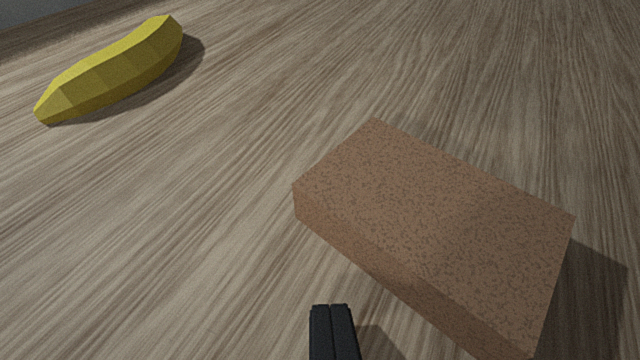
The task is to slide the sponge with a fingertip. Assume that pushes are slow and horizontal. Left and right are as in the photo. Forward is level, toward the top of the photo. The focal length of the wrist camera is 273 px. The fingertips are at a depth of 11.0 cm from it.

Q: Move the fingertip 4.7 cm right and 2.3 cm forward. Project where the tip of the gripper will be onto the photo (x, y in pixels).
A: (431, 261)

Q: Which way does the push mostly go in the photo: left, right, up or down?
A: right

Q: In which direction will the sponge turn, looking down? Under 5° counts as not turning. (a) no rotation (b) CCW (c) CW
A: b
